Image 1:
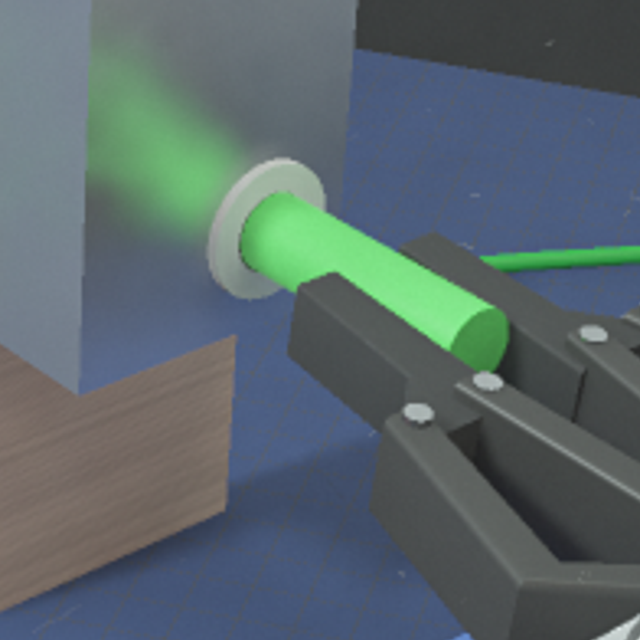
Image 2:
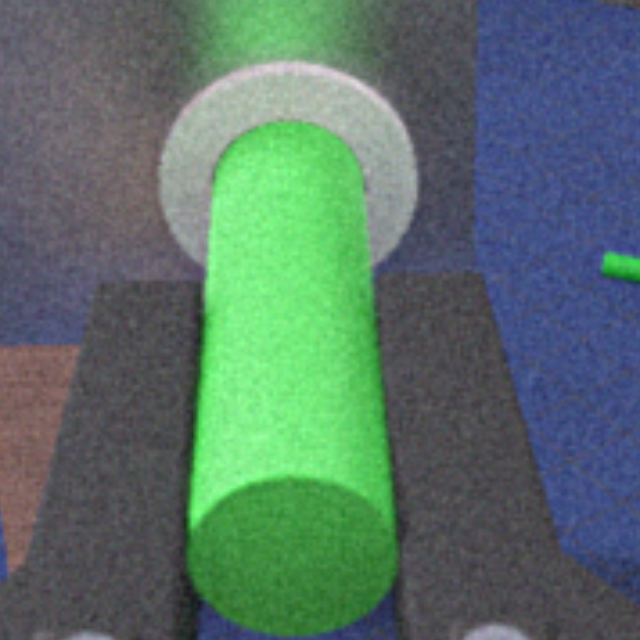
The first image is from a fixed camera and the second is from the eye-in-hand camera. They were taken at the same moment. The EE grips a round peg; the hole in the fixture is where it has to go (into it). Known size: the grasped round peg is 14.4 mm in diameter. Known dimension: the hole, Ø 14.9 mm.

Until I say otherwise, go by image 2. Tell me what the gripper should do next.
It's lined up and straight, so guide it straight in.
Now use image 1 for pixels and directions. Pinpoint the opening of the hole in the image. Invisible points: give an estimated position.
(271, 232)
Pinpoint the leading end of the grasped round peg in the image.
(272, 231)
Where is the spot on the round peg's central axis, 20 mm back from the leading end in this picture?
(352, 277)
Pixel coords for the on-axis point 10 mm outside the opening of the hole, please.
(311, 254)
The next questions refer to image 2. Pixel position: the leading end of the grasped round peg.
(288, 186)
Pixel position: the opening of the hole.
(288, 187)
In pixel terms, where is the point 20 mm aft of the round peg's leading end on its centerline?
(290, 307)
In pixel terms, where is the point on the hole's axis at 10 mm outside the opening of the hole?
(288, 244)
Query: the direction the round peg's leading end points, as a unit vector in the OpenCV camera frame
[0.01, -0.42, 0.91]
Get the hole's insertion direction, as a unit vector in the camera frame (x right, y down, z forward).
[0.01, -0.42, 0.91]
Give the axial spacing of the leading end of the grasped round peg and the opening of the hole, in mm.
0.2
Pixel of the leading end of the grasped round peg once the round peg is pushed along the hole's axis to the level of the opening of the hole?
(288, 185)
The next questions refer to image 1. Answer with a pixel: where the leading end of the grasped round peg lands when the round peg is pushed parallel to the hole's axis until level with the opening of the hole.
(271, 230)
